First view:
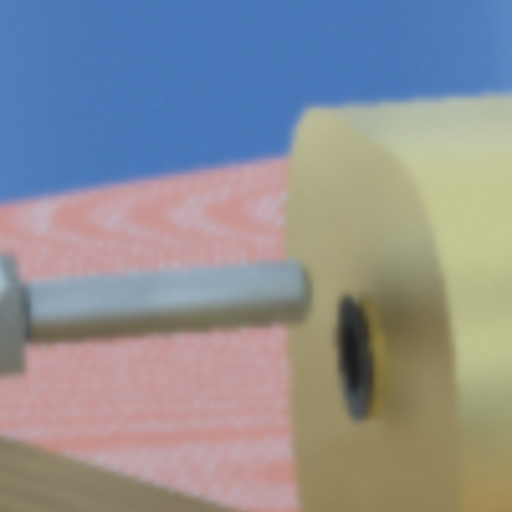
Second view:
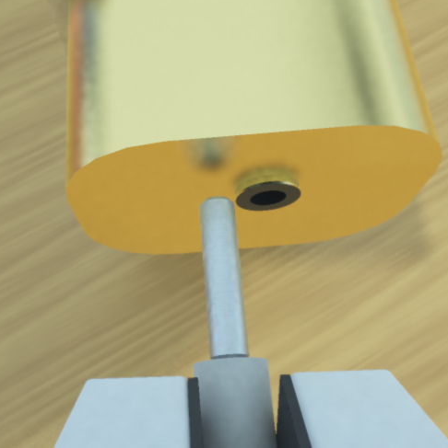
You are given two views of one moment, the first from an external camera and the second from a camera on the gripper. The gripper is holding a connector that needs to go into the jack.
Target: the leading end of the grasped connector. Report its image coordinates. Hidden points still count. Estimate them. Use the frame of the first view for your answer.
[307, 290]

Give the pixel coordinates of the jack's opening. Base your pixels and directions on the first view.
[352, 358]

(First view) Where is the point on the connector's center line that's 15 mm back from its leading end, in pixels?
[66, 310]

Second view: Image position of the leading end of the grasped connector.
[216, 201]

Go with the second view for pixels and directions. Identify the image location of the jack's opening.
[268, 197]

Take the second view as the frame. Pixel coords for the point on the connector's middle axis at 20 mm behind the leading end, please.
[232, 383]

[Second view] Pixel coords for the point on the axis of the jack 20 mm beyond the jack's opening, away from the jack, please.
[293, 369]

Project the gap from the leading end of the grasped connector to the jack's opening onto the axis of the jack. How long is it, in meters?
0.0012 m

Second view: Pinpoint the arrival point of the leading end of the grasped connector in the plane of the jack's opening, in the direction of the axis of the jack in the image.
[215, 191]

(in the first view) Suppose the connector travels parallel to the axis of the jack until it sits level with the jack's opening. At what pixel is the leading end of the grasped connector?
[326, 289]

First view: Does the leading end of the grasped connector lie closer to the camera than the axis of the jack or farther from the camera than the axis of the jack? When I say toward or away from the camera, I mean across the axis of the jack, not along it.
Farther

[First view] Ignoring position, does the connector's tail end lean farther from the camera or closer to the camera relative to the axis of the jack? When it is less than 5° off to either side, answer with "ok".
ok
